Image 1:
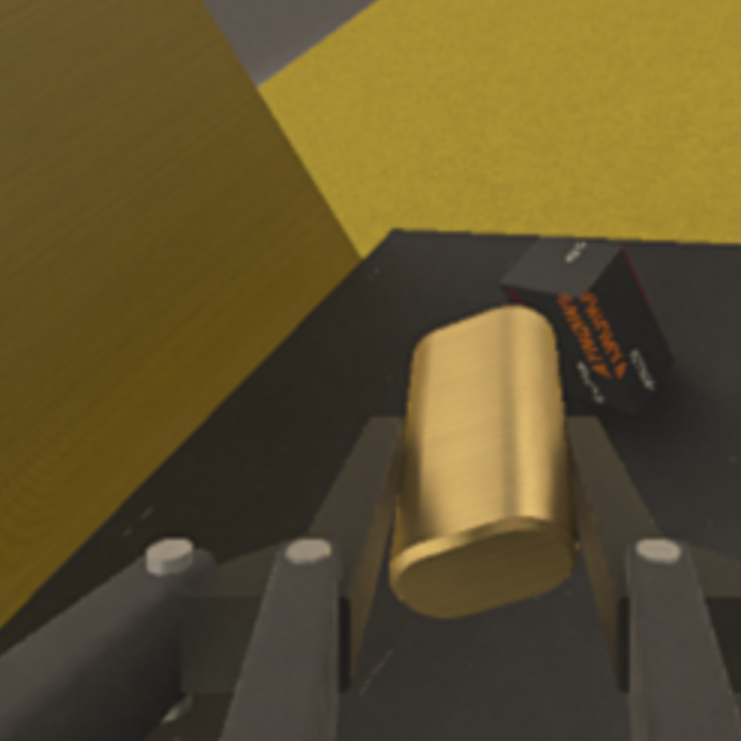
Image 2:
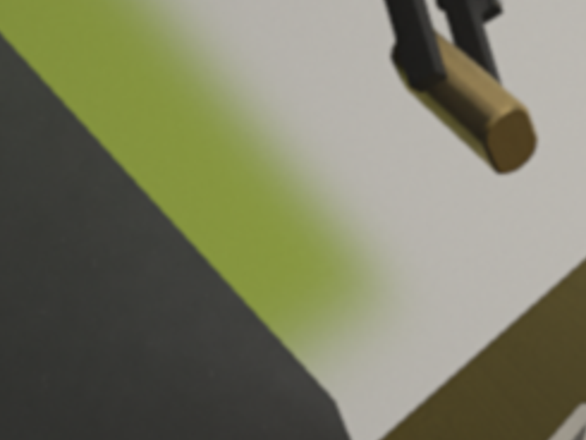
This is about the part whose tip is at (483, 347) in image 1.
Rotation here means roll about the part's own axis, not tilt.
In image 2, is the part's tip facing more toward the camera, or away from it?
Toward
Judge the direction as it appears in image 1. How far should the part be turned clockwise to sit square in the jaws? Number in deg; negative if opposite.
24.7
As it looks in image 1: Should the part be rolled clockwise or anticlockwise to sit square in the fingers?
Clockwise
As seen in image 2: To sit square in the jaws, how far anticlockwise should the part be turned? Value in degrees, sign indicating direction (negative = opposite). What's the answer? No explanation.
24.7
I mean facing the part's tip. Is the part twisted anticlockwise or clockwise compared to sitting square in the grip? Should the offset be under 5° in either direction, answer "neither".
Clockwise
